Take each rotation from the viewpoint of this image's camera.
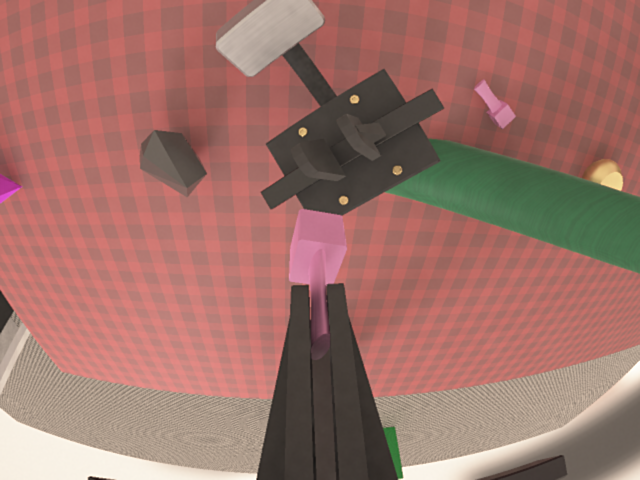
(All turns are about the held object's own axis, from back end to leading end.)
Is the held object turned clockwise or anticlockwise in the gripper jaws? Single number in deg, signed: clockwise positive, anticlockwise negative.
15

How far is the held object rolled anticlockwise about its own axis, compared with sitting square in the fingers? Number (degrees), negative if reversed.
-15
